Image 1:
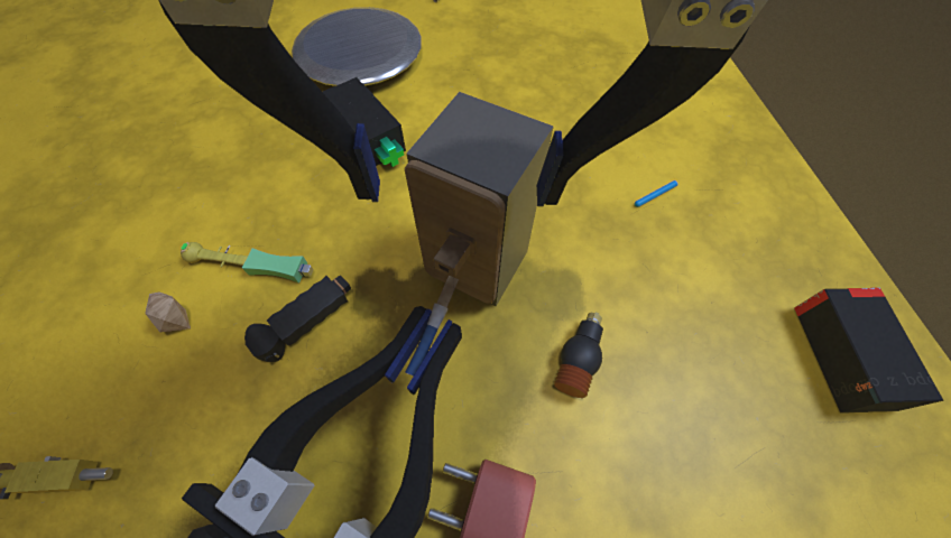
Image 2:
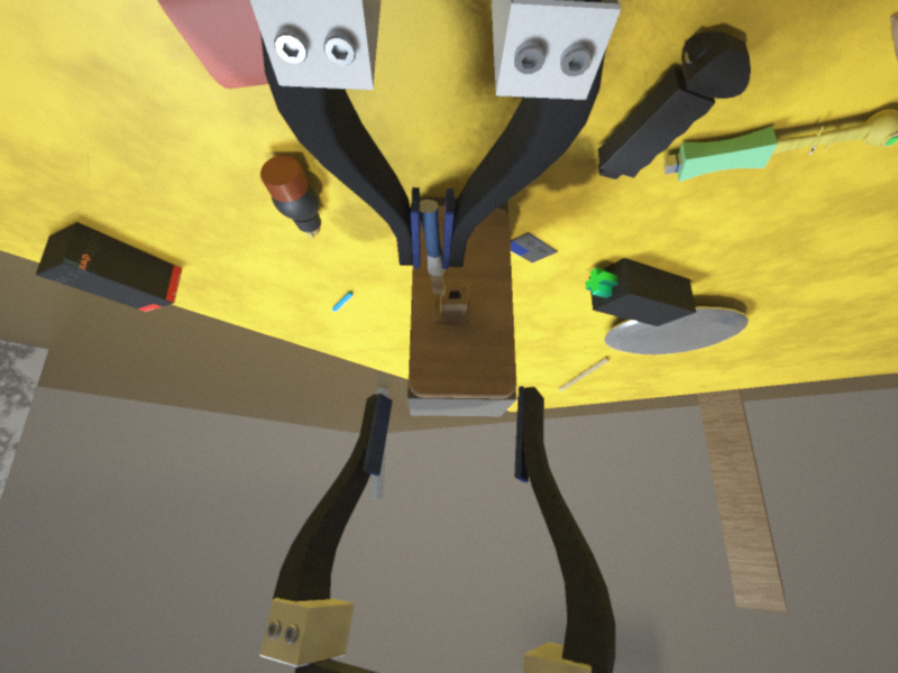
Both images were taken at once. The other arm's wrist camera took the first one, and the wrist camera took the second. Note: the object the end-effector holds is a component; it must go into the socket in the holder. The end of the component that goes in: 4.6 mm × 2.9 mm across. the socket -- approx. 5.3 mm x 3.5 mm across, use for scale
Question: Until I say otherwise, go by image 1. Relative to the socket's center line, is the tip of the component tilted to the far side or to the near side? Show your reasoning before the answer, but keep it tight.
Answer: If it were straight, the component would be seen about 67° from end-on
It's seen about 76° from end-on
Its tail end leans 76 - 67 = 9° to the far side, so its tip points to the near side
So: Near side
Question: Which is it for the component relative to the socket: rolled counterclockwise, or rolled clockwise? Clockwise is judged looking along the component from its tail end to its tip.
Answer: Clockwise
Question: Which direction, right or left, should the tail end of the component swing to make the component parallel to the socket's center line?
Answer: Left
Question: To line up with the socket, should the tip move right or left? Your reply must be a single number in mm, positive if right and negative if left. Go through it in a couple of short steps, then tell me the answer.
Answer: Tip at [453, 278], socket at [443, 268]
Gap along the axis ≈ 2.0 mm
Pushed straight in, it lands at [455, 274]
Its miss has a component of 13.2 px right
Scale that way ≈ 2.27 px/mm
Offset = 13.2 / 2.27 = 5.8 mm
So: -5.8
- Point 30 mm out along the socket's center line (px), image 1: [406, 324]
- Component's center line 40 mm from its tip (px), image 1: [416, 365]
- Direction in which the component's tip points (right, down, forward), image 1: [0.37, -0.89, 0.29]
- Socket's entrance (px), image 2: [454, 294]
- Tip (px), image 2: [439, 291]
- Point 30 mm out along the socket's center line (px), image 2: [460, 257]
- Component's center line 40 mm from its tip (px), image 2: [429, 216]
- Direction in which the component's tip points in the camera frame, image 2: [0.07, 0.50, 0.86]
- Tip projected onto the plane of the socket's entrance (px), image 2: [439, 293]
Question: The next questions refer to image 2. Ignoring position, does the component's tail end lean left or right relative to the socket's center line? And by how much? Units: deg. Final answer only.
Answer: Left, 7°
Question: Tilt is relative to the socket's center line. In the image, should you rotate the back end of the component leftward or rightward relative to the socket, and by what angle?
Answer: Rightward, 7°
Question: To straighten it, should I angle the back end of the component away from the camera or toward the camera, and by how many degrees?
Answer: Toward the camera, 10 degrees
